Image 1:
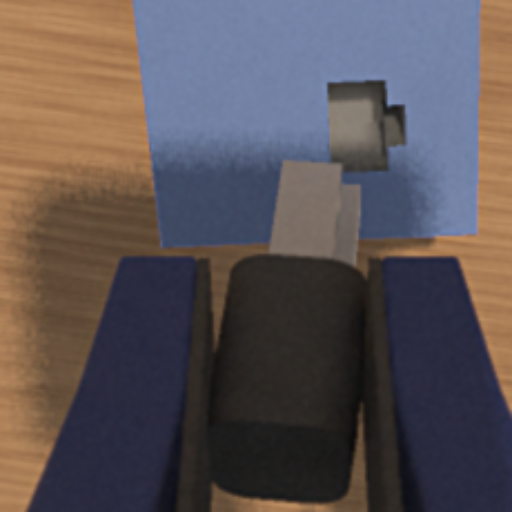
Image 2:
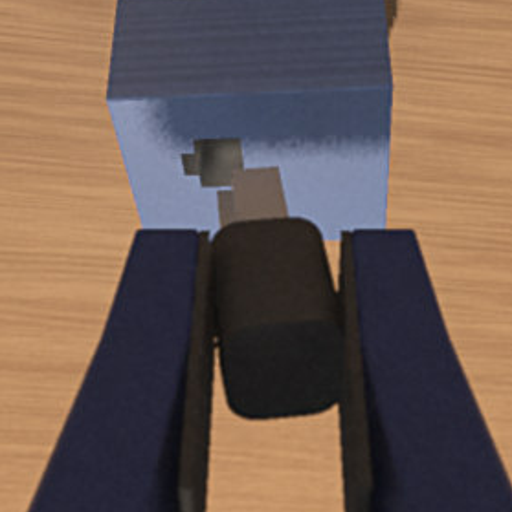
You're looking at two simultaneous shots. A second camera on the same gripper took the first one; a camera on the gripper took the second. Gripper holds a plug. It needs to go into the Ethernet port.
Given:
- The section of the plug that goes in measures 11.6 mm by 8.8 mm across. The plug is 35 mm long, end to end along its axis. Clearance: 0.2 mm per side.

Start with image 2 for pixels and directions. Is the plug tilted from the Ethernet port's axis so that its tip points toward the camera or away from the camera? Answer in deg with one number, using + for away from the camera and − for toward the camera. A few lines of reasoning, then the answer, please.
If it were straight, the plug would be seen about 55° from end-on
It's seen about 34° from end-on
Its tail end leans 55 - 34 = 21° toward the camera, so its tip points away from the camera
Final answer: 21
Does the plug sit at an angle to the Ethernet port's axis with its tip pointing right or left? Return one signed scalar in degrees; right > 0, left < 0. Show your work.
Tip at (256, 201)
30 mm back along its center line: (279, 342)
If it were straight, that would be at (256, 397)
The difference has a component of 20.8 px right
At about 8.24 px/mm, that's 20.8 / 8.24 = 2.5 mm
Its tail end leans asin(2.5 / 30) = 5° that way, so its tip points left
Final answer: -5
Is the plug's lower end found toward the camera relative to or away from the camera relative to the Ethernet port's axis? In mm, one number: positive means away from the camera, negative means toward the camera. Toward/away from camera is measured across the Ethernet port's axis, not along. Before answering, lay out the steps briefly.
Image 2: tip at (256, 201), Ethernet port at (220, 163)
Image 1: tip at (313, 195), Ethernet port at (358, 127)
Let g be the gap along the axis, d the offset away from image 2's camera, and s the offset to the right in image 2
s ≈ 5.3 mm
In image 2 it looks 5.3 mm out along the axis: 0.8 g + 0.61 d - 0.01 s = 5.3
In image 1 it looks 7.3 mm out along the axis: 0.41 g - 0.9 d - 0.13 s = 7.3
Solving: g = 10.0 mm, d = -4.3 mm
Final answer: -4.3
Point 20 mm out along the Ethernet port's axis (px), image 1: (365, 204)
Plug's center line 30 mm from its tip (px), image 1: (284, 419)
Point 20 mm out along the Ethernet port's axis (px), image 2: (217, 276)
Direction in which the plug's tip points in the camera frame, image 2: [-0.11, -0.53, 0.84]
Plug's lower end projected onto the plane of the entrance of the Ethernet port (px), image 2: (255, 146)
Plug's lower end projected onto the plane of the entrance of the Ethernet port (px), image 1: (312, 157)
